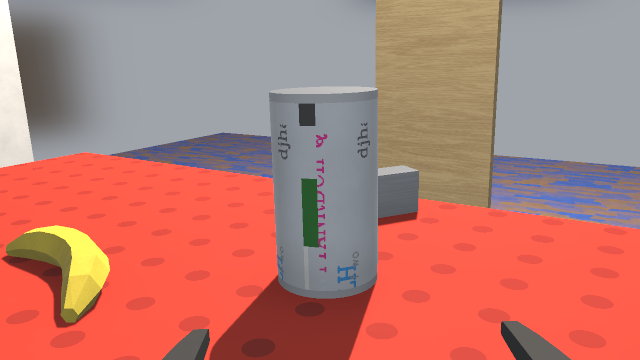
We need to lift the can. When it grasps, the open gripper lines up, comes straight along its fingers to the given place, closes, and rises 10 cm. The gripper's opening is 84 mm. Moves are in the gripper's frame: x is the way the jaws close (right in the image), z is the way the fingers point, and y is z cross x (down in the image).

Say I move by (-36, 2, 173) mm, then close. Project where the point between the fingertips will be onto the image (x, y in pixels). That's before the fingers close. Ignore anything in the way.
(277, 187)

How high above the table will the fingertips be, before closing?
63 mm

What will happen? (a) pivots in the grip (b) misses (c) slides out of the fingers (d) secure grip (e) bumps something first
e
